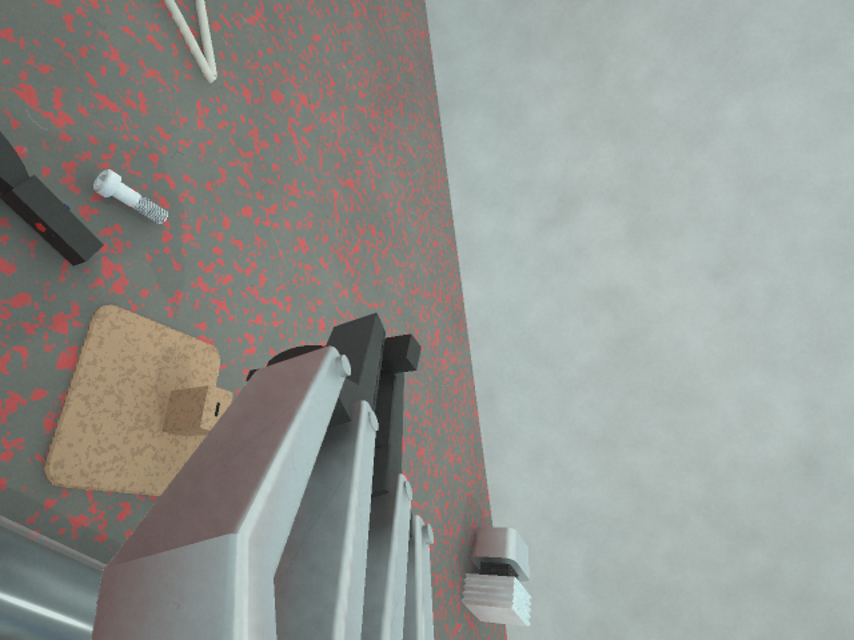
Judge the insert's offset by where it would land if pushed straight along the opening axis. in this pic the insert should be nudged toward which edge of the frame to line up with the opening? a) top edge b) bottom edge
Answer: b
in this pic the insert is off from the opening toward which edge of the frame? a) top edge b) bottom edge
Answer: a
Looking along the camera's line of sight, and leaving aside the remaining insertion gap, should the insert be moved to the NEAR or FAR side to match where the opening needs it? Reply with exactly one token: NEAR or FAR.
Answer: NEAR
